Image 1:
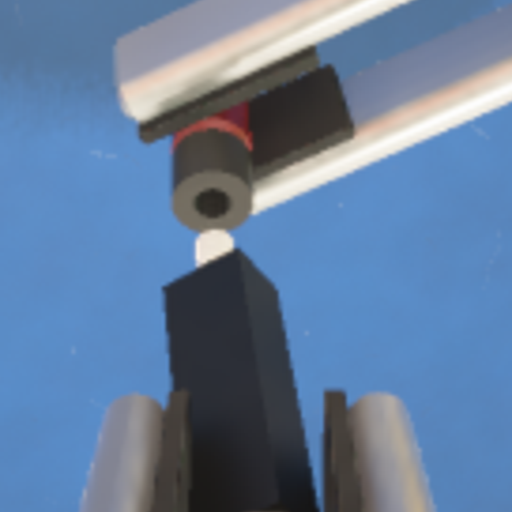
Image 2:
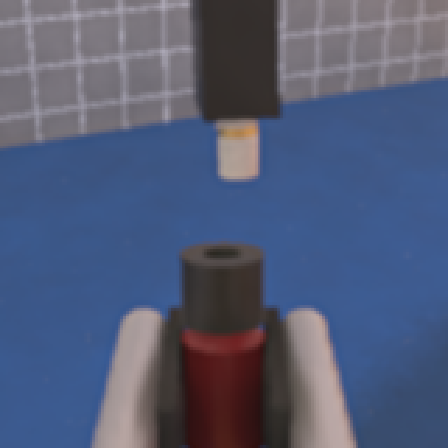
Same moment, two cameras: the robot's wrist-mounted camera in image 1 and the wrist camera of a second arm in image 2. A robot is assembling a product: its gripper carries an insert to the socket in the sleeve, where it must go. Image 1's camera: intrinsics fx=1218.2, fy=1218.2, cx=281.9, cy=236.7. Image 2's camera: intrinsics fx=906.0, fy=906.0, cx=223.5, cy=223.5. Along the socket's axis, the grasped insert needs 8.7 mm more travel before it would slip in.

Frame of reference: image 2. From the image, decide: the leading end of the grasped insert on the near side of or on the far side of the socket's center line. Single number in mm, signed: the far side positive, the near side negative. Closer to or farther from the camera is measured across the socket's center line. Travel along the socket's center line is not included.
-0.9
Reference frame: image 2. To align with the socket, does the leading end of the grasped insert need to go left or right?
left
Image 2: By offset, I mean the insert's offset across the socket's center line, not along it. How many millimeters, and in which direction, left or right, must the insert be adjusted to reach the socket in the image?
1.8 mm, left
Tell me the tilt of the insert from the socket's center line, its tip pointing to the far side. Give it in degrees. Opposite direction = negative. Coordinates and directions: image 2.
+4
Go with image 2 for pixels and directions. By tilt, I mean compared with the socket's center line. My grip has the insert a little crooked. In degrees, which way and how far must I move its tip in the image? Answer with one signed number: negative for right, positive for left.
2°
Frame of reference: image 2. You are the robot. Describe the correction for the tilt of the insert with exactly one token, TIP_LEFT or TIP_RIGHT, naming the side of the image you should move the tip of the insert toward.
TIP_LEFT
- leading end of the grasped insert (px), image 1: [214, 243]
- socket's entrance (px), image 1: [212, 203]
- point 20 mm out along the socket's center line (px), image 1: [216, 338]
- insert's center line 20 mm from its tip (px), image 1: [235, 391]
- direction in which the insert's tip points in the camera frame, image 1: [-0.14, -0.67, 0.73]
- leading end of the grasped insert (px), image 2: [238, 174]
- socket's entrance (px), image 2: [222, 253]
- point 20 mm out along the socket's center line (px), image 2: [219, 61]
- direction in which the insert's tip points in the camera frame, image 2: [0.04, 0.94, 0.33]
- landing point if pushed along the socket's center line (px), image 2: [239, 255]
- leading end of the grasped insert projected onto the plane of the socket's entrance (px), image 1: [212, 189]
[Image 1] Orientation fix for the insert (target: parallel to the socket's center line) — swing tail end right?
no
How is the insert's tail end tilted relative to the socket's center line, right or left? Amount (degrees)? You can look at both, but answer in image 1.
right, 4°
